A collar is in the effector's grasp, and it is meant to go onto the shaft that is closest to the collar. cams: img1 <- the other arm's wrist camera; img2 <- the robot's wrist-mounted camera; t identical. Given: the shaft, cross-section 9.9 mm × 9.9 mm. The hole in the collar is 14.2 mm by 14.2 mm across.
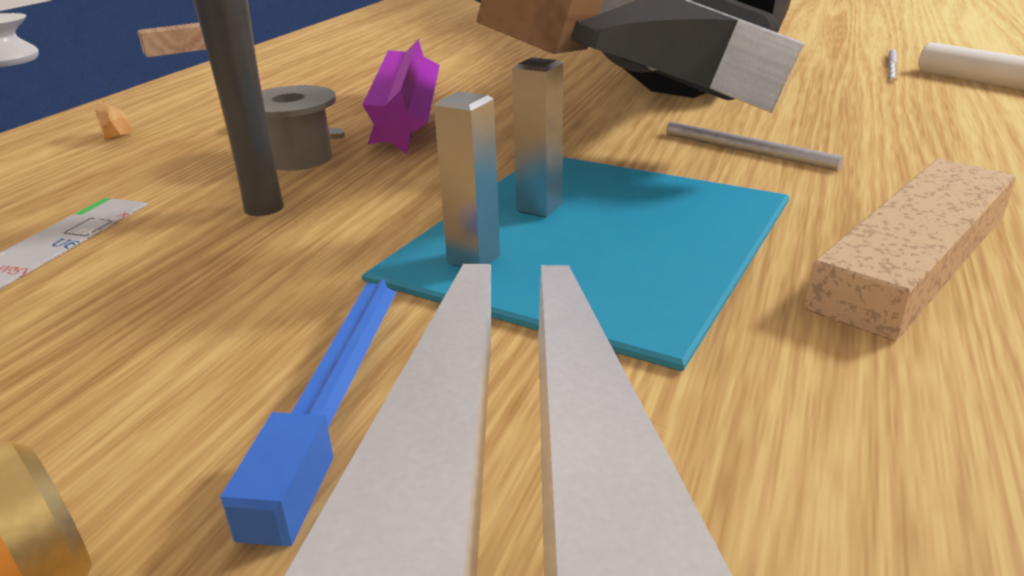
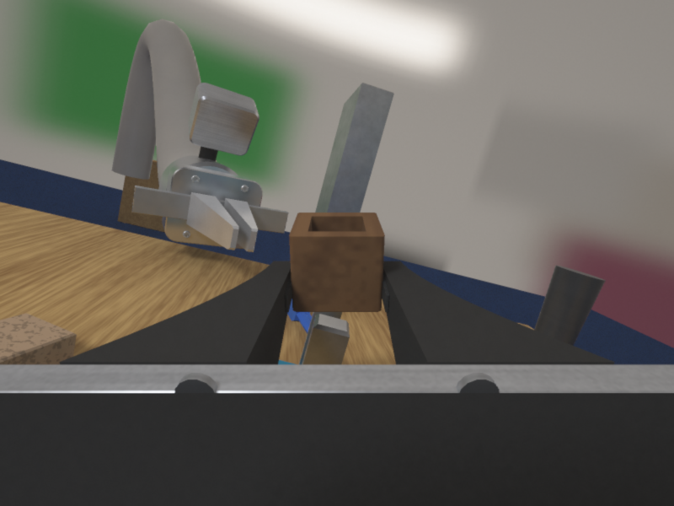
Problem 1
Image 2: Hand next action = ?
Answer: Swing the collar's tail end 14.3° right and 11.5° farther from the camera, pivoting on its bottom. Move the collar 3.8 mm closer to the camera. Then push it straight on.
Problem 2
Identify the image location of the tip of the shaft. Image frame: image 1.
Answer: [537, 61]
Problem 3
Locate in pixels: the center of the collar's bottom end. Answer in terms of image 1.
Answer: [533, 36]
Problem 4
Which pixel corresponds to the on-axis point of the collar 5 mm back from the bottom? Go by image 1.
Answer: [539, 16]
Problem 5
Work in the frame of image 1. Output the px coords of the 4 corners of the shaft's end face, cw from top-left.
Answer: [517, 63], [531, 57], [557, 59], [544, 66]
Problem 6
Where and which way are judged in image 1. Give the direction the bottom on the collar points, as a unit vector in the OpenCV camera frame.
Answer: [-0.28, 0.84, 0.46]
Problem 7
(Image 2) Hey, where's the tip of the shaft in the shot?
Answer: [332, 322]
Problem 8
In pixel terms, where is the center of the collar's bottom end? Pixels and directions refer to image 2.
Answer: [336, 292]
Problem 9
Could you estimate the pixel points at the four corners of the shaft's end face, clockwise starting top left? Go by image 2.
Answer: [319, 313], [346, 320], [346, 331], [318, 323]
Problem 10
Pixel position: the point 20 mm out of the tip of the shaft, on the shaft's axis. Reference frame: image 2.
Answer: [352, 253]
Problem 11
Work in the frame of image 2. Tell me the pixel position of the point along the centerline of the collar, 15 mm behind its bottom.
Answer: [336, 241]
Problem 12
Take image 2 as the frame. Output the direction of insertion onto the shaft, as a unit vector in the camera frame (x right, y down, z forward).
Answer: [-0.27, 0.95, 0.18]
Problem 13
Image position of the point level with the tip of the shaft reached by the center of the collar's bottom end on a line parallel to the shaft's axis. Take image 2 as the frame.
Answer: [330, 316]
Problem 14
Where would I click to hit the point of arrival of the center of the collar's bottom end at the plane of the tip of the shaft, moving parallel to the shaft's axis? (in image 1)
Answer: [533, 65]
